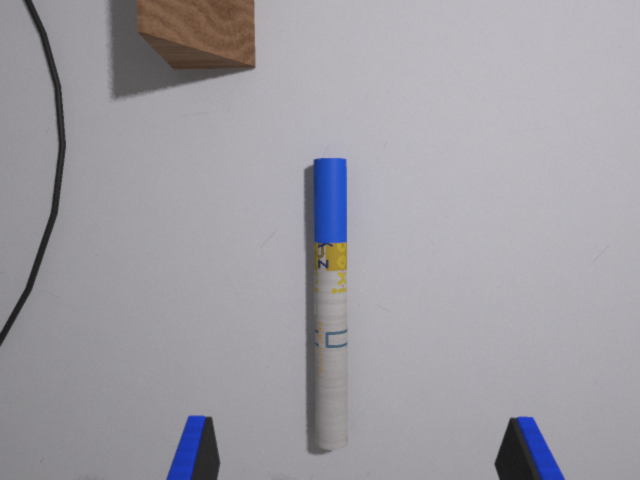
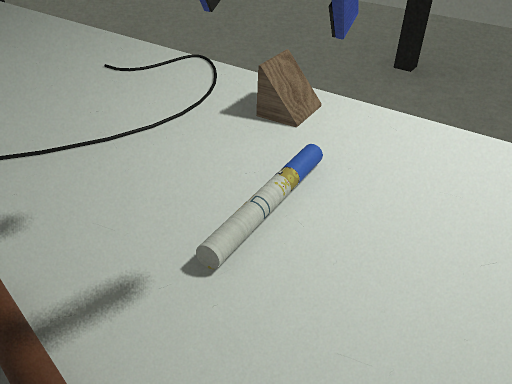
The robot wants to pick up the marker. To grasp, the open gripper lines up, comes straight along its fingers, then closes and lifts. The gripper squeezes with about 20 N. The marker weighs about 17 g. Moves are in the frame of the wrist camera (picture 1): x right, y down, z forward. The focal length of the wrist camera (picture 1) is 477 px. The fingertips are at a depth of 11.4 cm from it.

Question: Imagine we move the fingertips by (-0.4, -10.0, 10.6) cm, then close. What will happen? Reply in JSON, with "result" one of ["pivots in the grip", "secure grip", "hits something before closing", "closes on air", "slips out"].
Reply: {"result": "closes on air"}

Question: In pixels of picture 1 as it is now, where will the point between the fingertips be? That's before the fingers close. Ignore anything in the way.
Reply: (331, 127)

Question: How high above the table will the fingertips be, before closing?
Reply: 1.9 cm
